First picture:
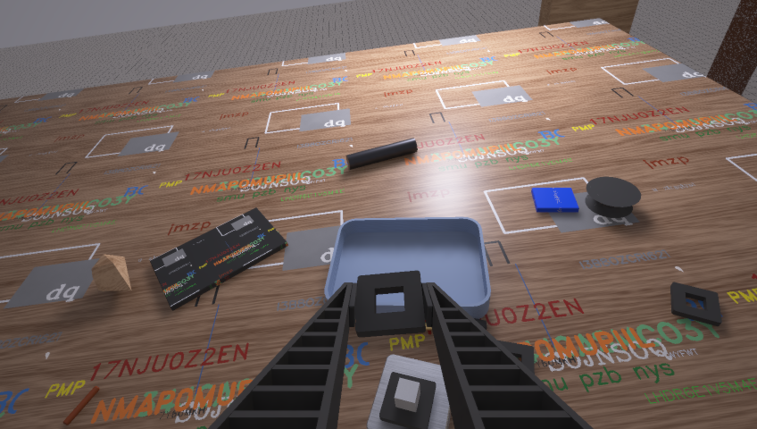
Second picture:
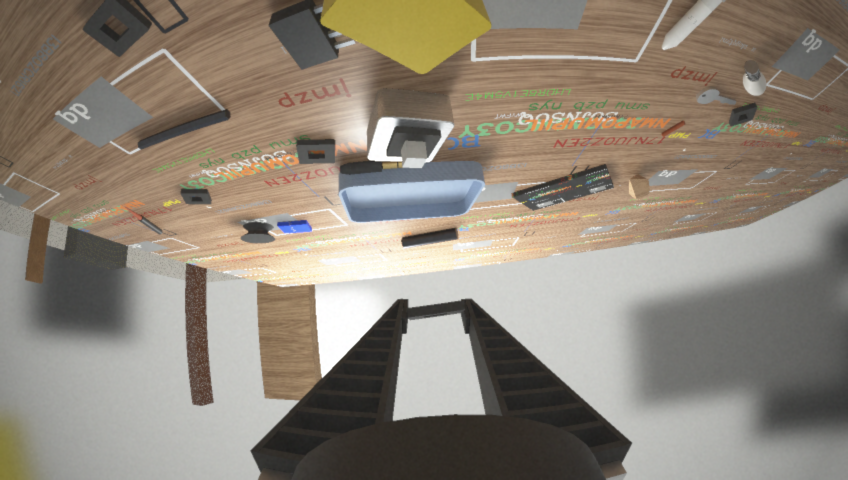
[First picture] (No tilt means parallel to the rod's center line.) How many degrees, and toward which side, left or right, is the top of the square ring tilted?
2 degrees, left

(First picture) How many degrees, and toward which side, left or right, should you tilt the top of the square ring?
2 degrees, right

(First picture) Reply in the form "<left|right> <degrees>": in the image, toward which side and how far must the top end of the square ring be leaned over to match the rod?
right 2

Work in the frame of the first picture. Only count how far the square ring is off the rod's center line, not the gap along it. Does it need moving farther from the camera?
Yes.

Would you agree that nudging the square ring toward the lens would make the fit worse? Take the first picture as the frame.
Yes

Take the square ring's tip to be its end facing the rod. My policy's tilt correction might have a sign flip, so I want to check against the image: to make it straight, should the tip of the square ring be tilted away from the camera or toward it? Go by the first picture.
The tip should be tilted toward the camera.

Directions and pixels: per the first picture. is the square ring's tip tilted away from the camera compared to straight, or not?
yes

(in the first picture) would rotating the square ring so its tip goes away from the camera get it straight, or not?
no

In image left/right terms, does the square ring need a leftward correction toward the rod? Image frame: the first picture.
No

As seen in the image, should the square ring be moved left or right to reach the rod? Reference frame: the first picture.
Right

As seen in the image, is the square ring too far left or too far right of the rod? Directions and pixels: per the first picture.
Too far left

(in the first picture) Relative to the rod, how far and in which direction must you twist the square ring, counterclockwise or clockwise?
Twist it 17° clockwise.
